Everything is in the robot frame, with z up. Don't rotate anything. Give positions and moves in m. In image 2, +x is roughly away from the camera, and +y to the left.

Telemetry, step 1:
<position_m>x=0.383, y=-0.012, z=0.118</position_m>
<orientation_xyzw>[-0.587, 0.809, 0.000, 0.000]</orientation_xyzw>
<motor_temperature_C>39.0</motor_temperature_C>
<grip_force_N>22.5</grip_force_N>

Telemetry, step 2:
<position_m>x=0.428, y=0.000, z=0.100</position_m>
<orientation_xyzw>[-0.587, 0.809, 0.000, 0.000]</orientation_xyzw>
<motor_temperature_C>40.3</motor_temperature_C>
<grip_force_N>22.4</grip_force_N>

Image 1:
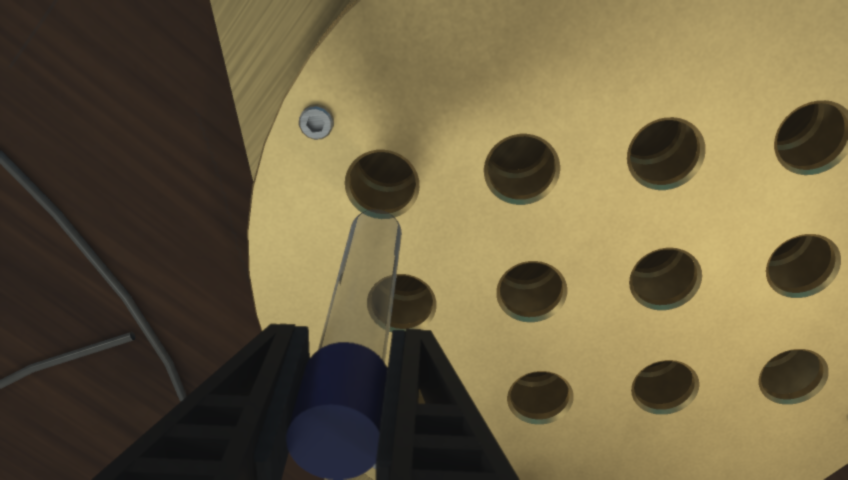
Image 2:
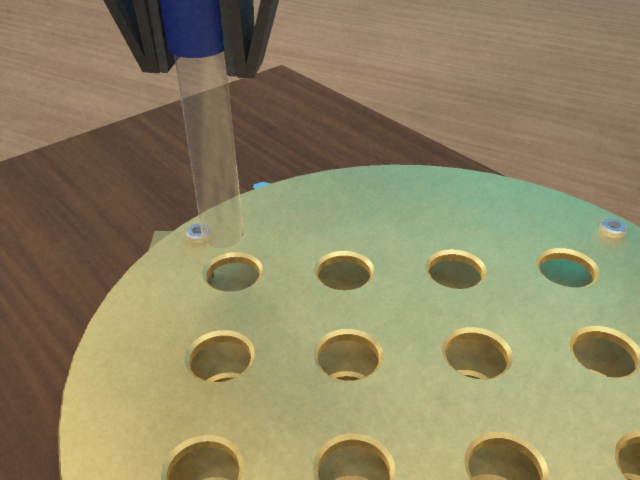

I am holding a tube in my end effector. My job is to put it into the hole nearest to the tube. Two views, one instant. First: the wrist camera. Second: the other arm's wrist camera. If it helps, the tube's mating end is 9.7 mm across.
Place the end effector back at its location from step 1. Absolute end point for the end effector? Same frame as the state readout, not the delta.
x=0.383, y=-0.012, z=0.118
